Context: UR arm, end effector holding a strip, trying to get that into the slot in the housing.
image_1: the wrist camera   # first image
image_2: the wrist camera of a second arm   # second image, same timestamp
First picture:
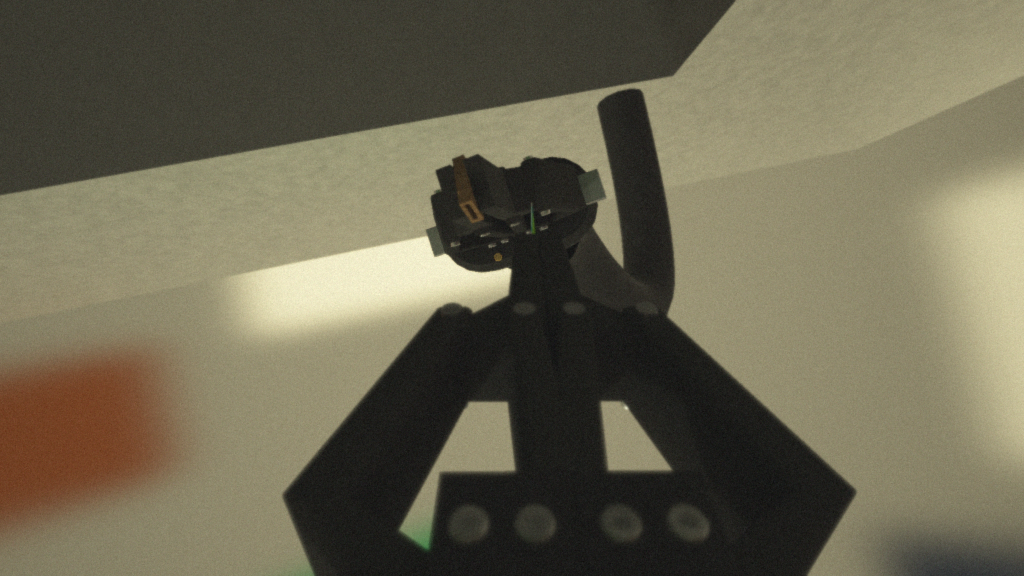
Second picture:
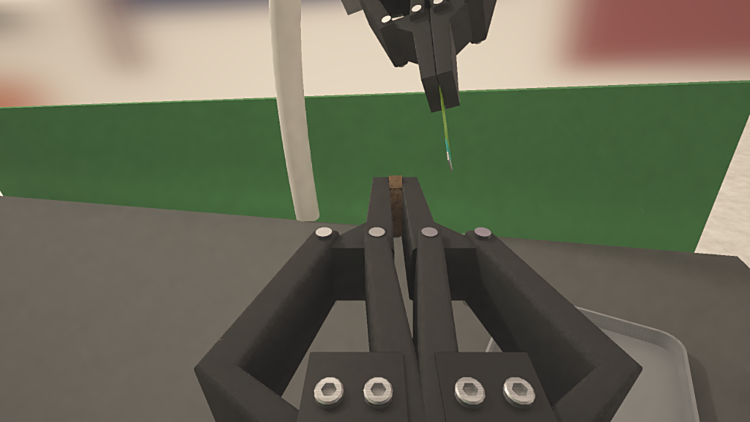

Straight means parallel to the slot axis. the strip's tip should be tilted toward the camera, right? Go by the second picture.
no
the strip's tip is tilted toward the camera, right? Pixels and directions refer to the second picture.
yes
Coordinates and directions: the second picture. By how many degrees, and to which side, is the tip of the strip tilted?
3° to the right
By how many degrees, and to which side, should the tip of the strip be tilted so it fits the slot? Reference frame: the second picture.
3° to the left
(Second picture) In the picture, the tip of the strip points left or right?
right
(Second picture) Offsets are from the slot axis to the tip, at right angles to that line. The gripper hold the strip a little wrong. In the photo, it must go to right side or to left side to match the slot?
Left side
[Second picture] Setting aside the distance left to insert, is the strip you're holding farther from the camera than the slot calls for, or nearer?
Nearer
